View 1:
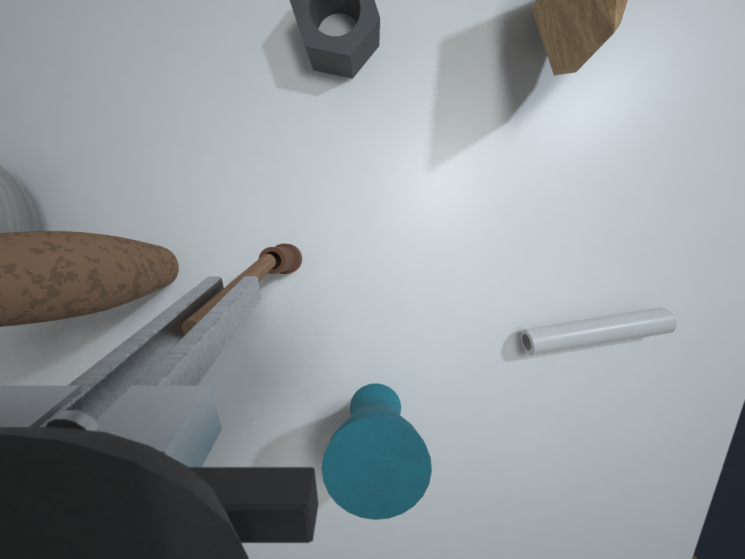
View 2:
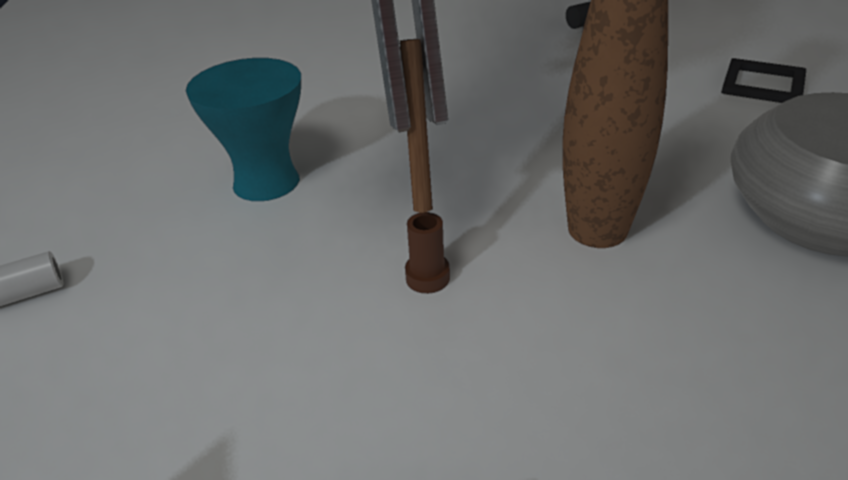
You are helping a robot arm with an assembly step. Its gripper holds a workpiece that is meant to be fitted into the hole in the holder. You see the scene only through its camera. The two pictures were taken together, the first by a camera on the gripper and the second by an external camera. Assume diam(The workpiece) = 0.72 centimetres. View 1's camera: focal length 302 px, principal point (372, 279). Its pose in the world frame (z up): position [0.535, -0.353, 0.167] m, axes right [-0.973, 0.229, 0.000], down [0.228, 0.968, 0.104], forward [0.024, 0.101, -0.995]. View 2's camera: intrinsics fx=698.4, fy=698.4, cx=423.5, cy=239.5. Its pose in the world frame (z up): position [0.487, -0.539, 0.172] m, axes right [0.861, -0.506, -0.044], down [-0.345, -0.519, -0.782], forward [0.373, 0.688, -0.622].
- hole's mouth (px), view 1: (271, 260)
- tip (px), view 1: (268, 261)
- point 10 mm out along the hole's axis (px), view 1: (264, 261)
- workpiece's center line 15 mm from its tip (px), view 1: (255, 273)
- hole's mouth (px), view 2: (424, 222)
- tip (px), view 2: (423, 209)
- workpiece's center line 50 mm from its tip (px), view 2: (412, 68)
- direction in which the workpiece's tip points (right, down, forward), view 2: [0.07, 0.94, 0.35]
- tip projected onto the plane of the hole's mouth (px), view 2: (423, 222)
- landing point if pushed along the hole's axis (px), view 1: (272, 260)

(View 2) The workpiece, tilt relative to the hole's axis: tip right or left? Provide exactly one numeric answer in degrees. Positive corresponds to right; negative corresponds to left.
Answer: 1

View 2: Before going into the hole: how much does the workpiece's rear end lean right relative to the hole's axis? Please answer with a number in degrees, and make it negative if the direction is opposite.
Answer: -1

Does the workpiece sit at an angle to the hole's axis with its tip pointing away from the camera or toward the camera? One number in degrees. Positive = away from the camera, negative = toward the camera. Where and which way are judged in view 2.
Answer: -18

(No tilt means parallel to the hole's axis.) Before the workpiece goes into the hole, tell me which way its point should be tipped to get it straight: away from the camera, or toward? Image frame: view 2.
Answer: Away
